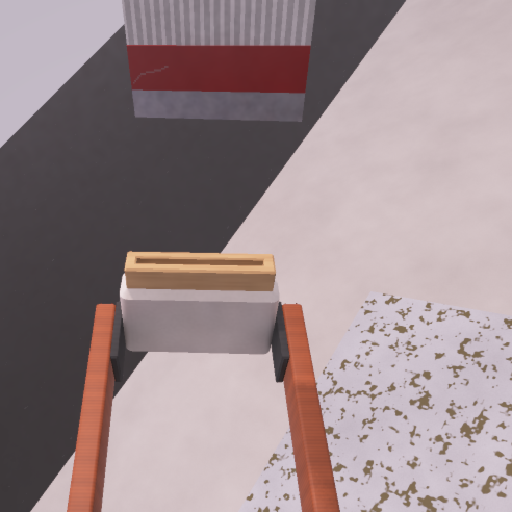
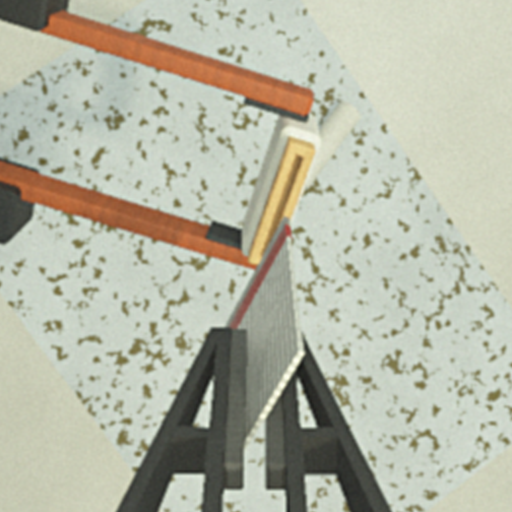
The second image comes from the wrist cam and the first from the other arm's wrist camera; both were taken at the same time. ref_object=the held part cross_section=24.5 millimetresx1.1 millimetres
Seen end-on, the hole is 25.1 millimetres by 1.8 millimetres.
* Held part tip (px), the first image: [216, 117]
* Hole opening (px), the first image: [199, 261]
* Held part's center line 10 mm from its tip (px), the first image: [216, 44]
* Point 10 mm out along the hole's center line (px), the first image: [201, 218]
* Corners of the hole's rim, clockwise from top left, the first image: [136, 257], [263, 259], [264, 265], [136, 262]
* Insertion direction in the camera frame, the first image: [0.01, 0.70, 0.71]
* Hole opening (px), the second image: [280, 208]
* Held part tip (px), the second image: [256, 273]
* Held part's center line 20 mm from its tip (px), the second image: [256, 323]
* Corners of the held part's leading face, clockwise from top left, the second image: [284, 215], [289, 218], [230, 327], [225, 325]
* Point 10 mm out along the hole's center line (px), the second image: [281, 226]
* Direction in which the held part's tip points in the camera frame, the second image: [-0.01, -0.42, 0.91]
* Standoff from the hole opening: 31.1 mm
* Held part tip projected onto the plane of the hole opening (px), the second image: [256, 209]
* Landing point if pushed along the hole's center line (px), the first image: [208, 277]
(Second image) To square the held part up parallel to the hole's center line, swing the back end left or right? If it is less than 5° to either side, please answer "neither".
neither
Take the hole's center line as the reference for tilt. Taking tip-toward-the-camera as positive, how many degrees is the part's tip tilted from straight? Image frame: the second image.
-3.0 degrees
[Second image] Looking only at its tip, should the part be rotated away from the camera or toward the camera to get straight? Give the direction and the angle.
Toward the camera, 3.0°
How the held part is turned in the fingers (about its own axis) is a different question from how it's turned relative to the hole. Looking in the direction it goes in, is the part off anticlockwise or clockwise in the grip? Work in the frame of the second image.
clockwise
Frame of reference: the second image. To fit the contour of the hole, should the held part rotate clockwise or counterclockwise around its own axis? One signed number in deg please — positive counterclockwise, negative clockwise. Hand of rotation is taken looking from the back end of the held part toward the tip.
8.8
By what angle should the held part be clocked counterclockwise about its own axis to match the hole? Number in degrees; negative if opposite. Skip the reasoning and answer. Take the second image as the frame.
8.8
